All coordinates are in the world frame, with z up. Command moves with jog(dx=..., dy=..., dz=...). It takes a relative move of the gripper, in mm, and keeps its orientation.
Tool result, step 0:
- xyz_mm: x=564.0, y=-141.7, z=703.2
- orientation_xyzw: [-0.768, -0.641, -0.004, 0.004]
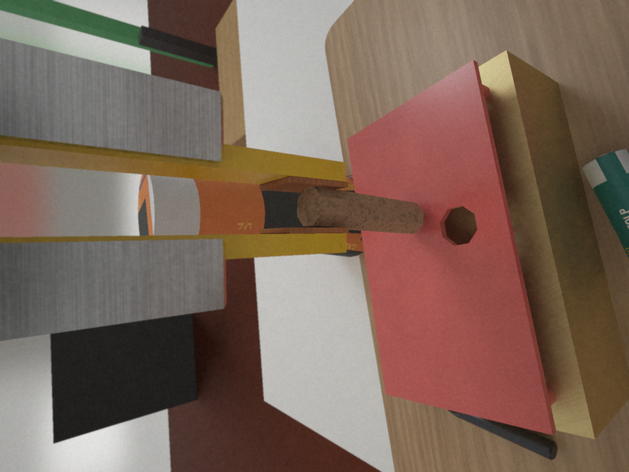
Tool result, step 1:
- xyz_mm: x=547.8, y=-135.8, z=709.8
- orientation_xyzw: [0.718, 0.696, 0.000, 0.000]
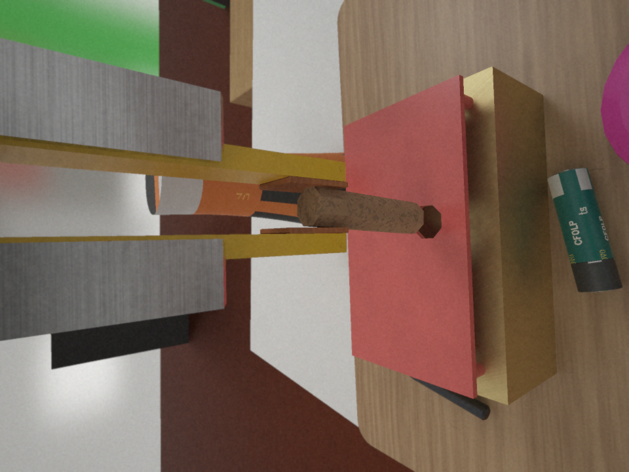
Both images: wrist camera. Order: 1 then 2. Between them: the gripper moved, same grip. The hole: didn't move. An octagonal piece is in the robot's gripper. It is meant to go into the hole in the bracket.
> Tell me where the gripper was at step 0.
x=564.0, y=-141.7, z=703.2
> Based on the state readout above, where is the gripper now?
x=547.8, y=-135.8, z=709.8
